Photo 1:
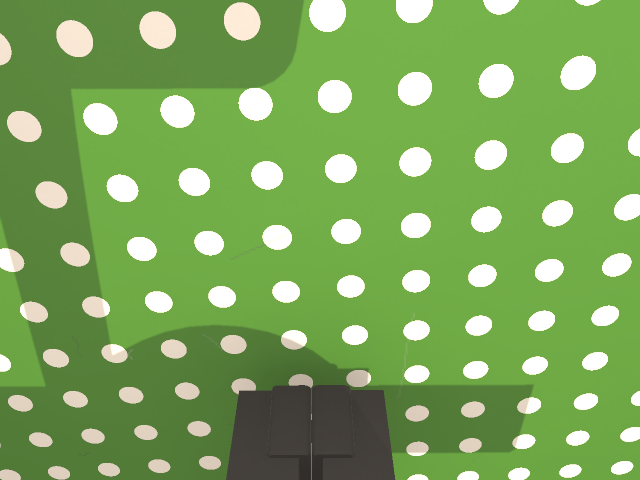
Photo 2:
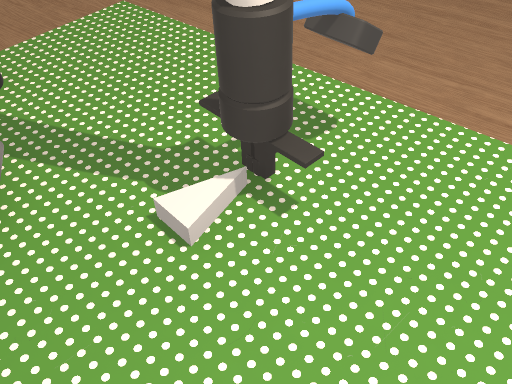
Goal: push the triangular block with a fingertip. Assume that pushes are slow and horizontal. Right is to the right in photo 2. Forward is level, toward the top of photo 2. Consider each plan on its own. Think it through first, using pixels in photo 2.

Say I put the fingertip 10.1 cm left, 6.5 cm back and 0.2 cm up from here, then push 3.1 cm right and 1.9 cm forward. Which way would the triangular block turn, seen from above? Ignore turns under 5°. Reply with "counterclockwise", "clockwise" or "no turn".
Center of mass: (198, 205)
Path: (140, 219) to (179, 203)
Looking along the push, its line passes 1.3 cm left of the center of mass.
Pushing on the left turns it clockwise.
Answer: clockwise

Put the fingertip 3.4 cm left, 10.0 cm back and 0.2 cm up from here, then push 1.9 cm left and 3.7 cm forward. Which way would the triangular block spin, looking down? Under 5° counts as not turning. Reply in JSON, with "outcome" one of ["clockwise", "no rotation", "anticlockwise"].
Center of mass: (198, 205)
Path: (217, 248) to (197, 215)
Looking along the push, its line passes 0.5 cm left of the center of mass.
Pushing on the left turns it clockwise.
Answer: {"outcome": "clockwise"}

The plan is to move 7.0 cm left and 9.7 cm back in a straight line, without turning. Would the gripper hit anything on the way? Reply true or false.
Path of the gripper's tip: (258, 168) to (173, 248)
Height above the table: 0.8 cm to 0.8 cm
After 0.9 cm, a finger hits the triangular block at (246, 177).
Answer: true

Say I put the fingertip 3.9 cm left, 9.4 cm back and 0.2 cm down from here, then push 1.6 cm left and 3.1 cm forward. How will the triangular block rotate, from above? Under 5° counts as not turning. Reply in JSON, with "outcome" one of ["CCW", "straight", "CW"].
Center of mass: (198, 205)
Path: (211, 246) to (195, 219)
Looking along the push, its line passes 0.7 cm left of the center of mass.
Pushing on the left turns it clockwise.
Answer: {"outcome": "CW"}

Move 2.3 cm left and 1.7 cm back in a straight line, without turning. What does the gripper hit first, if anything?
Path of the gripper's tip: (258, 168) to (233, 180)
Height above the table: 0.8 cm to 0.8 cm
After 0.9 cm, a finger hits the triangular block at (246, 166).
Answer: The triangular block
